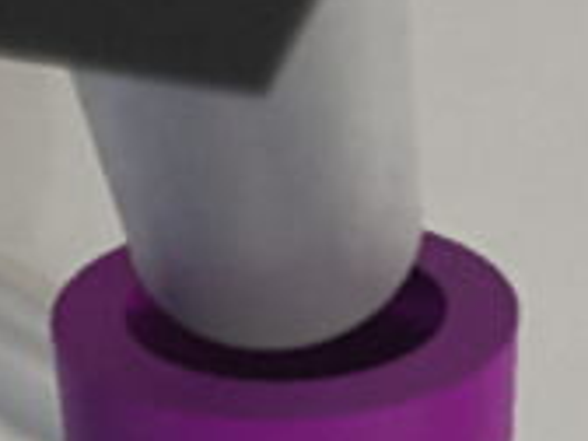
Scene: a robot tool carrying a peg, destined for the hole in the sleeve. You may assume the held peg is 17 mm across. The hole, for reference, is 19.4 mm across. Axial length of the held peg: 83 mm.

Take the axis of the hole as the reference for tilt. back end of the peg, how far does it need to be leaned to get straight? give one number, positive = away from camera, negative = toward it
+33°

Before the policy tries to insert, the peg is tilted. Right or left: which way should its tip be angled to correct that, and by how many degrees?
Left, 5 degrees

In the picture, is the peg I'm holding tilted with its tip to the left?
No

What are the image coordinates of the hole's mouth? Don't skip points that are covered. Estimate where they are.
(286, 304)

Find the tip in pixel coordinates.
(276, 227)

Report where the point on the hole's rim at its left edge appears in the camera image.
(123, 309)

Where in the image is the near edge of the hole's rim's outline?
(289, 382)

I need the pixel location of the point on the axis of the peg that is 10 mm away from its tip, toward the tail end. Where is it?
(256, 123)

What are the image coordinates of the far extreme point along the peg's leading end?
(265, 118)

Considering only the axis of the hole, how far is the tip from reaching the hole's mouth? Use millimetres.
4.9 mm

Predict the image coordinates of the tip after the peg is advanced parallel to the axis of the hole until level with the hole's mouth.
(279, 304)
